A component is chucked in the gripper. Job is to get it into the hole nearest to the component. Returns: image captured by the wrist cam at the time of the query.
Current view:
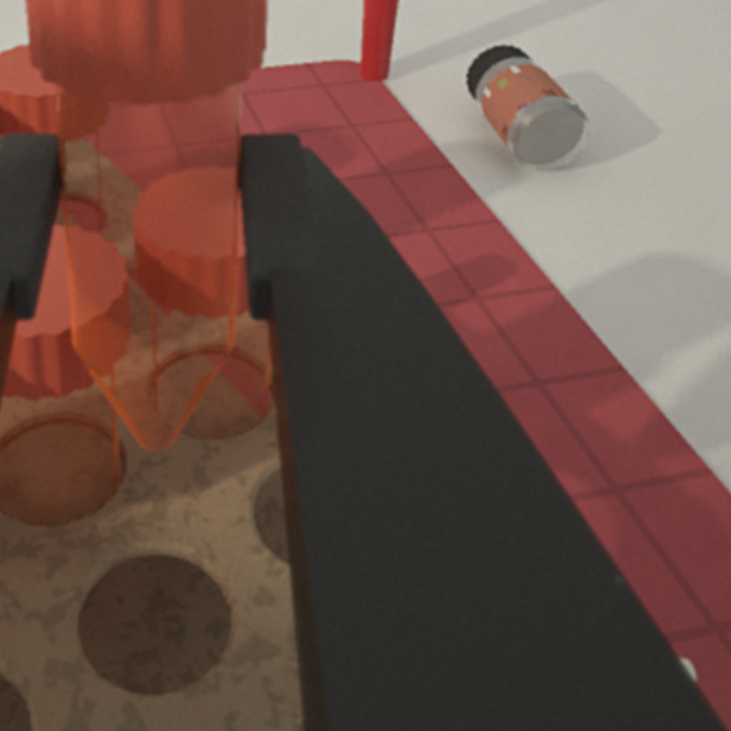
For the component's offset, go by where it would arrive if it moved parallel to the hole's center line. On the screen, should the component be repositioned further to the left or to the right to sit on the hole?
It should be repositioned further to the left.

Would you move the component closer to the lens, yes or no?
Yes
